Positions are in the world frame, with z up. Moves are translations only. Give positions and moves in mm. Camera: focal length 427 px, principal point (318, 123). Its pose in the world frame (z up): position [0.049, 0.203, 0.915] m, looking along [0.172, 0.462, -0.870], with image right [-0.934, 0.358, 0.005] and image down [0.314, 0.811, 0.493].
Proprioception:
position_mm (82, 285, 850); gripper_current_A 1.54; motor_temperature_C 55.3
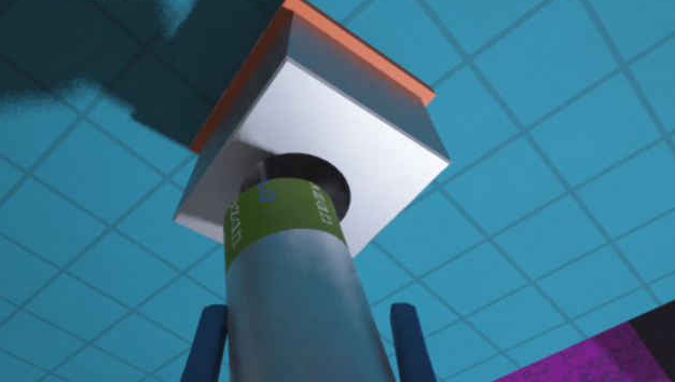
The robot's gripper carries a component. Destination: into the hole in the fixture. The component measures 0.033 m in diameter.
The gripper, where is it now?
(82, 285, 850)
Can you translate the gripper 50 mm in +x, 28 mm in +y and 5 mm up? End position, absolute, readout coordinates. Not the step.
(132, 313, 855)
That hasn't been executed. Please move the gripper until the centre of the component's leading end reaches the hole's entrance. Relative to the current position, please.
(-5, 0, -9)
